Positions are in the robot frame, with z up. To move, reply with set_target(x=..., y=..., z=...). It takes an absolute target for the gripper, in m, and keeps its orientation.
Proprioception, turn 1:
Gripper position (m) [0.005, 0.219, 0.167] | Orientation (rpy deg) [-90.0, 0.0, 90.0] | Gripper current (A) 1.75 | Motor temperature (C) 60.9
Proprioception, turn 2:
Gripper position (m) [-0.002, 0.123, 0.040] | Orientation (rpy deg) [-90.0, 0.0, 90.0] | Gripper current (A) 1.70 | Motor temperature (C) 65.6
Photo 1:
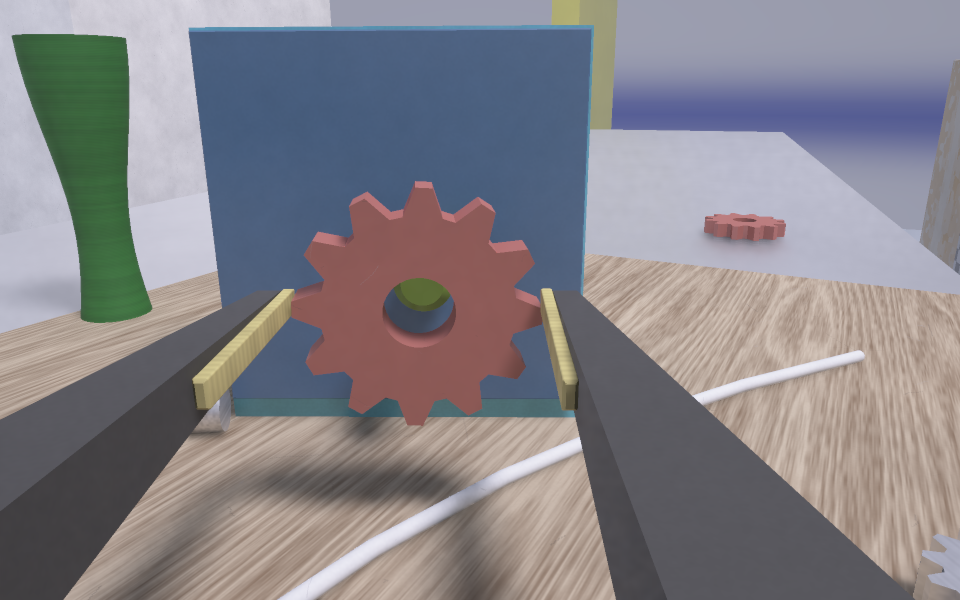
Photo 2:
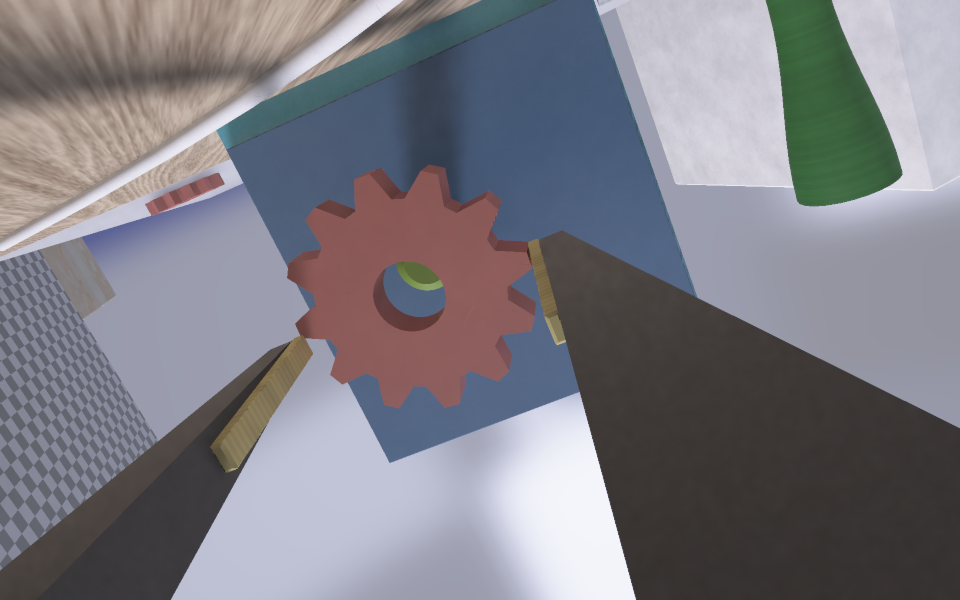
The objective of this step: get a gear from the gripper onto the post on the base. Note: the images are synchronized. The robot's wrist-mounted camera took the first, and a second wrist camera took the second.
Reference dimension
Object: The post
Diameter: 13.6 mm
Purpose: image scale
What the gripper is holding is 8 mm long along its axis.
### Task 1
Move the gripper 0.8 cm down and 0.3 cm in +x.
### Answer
set_target(x=0.001, y=0.123, z=0.032)

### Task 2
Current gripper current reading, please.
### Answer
1.70 A

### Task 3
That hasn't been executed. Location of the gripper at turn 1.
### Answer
[0.005, 0.219, 0.167]
